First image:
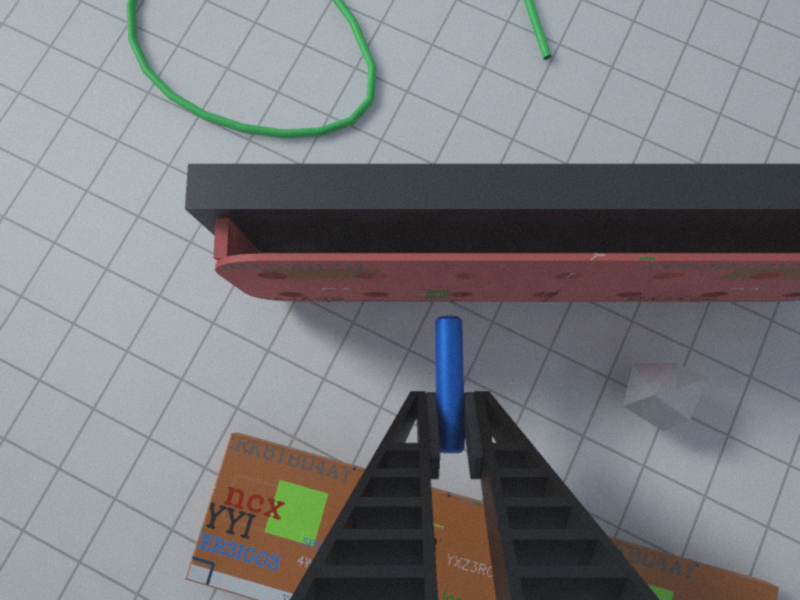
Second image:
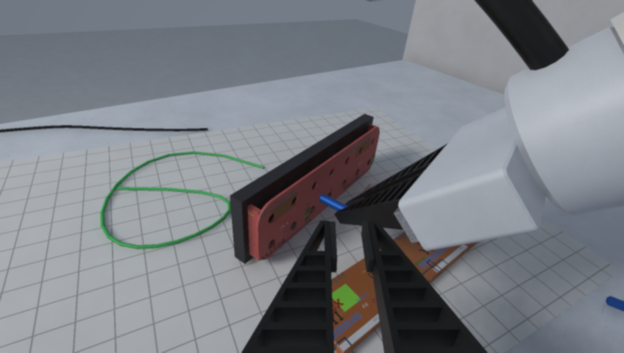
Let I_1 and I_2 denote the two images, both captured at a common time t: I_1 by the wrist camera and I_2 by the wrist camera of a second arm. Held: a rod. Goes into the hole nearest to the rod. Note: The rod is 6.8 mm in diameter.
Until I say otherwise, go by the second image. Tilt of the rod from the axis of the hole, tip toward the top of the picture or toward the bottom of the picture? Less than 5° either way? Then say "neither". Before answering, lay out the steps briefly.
Tip at [320, 197]
10 mm back along its center line: [332, 203]
If it were straight, that would be at [332, 203]
The difference has a component of 0.0 px toward the bottom of the picture
At about 1.37 px/mm, that's 0.0 / 1.37 = 0.0 mm
Its back end leans asin(0.0 / 10) = 0° that way
=> neither
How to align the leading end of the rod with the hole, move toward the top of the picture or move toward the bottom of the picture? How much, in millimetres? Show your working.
Tip at [320, 197], hole at [314, 185]
Gap along the axis ≈ 9.8 mm
Pushed straight in, it lands at [310, 191]
Its miss has a component of 7.4 px toward the bottom of the picture
Scale that way ≈ 1.32 px/mm
Offset = 7.4 / 1.32 = 5.6 mm
=> up, 5.6 mm
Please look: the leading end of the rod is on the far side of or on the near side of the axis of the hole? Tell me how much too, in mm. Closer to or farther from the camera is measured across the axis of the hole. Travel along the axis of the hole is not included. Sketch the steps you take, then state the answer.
The second image: tip at [320, 197], hole at [314, 185]
The first image: tip at [448, 317], hole at [470, 275]
Let g be the gap along the axis, d the offset away from the second image's camera, and s the offset downward in the second image
s ≈ 5.6 mm
In the second image it looks 7.9 mm out along the axis: 0.9 g + 0.43 d - 0.01 s = 7.9
In the first image it looks -5.7 mm across the axis (right is positive): 0.65 d - 0.76 s = -5.7
Solving: g = 9.9 mm, d = -2.2 mm
=> near side, 2.2 mm
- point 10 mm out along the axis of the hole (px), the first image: [471, 316]
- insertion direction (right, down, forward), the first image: [0.00, -0.98, 0.18]
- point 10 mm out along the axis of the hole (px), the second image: [325, 191]
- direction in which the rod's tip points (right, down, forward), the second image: [-0.81, -0.38, 0.44]
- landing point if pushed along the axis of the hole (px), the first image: [447, 278]
